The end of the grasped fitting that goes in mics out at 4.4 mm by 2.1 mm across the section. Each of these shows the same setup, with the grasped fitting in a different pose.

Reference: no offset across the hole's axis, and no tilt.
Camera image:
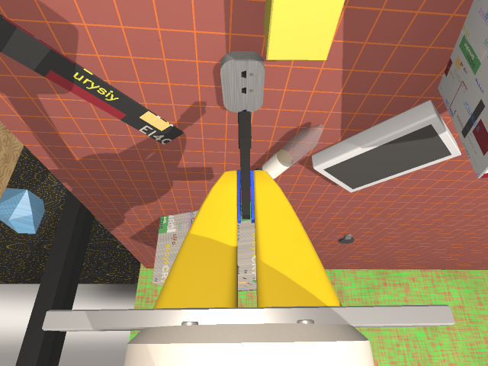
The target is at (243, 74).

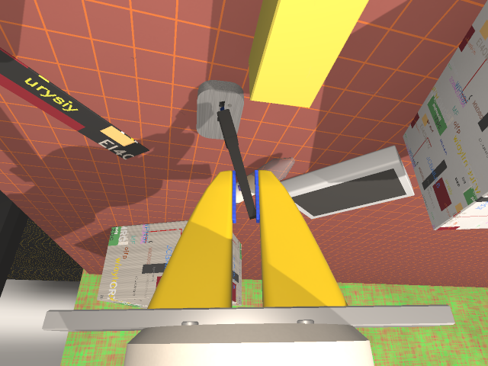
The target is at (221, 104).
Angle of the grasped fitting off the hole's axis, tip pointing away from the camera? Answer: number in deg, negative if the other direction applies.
-5
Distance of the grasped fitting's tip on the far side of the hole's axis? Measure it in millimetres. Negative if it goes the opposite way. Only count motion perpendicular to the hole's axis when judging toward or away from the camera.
-5.5
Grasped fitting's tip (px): (222, 109)
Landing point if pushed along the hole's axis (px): (222, 96)

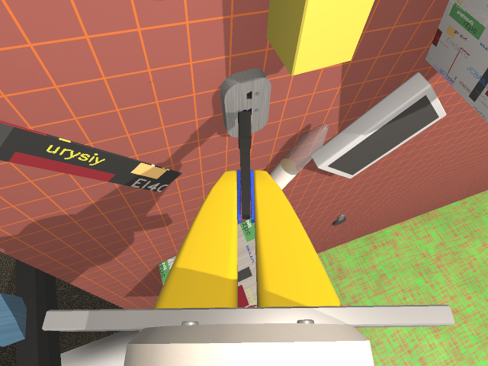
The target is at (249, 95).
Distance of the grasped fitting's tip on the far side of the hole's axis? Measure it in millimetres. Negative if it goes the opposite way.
+5.9
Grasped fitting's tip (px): (244, 111)
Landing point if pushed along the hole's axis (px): (242, 108)

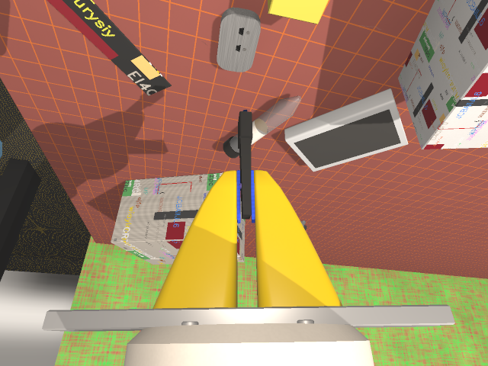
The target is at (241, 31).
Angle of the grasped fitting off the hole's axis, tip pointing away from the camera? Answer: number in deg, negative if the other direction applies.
-1
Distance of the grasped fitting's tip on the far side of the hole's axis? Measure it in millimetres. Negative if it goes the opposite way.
+1.3
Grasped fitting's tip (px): (244, 111)
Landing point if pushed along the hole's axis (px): (246, 33)

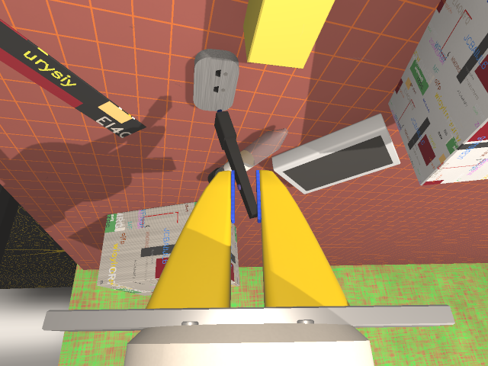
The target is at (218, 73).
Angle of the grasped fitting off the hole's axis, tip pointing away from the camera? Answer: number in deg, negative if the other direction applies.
-2
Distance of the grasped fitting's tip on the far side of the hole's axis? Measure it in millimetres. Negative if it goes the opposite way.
-1.2
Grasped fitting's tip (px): (218, 111)
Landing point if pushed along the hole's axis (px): (216, 71)

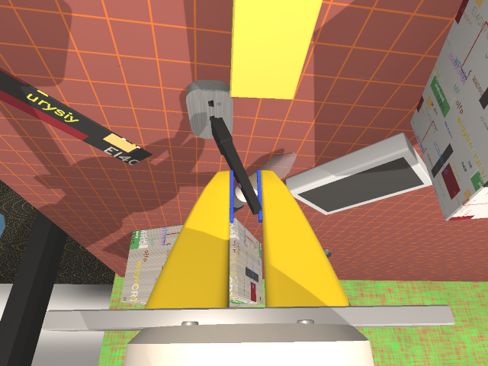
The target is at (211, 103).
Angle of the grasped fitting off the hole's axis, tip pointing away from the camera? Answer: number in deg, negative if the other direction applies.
+9
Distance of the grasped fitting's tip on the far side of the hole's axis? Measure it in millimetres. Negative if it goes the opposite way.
+1.9
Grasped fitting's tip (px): (214, 120)
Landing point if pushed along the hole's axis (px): (214, 106)

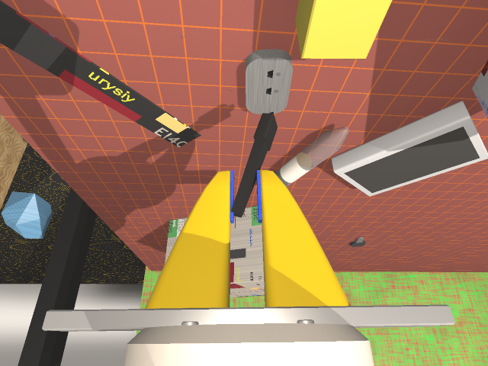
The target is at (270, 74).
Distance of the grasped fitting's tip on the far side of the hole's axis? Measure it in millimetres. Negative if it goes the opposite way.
+6.4
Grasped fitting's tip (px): (272, 114)
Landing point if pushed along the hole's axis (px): (270, 84)

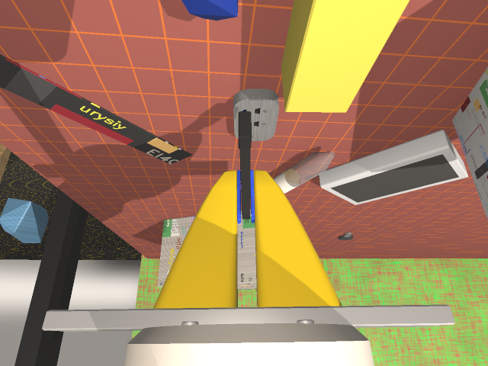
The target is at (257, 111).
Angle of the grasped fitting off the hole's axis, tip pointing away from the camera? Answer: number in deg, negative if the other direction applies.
+5
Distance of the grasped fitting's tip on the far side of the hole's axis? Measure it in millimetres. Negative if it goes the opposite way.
-6.6
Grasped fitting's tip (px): (244, 111)
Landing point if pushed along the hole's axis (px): (244, 103)
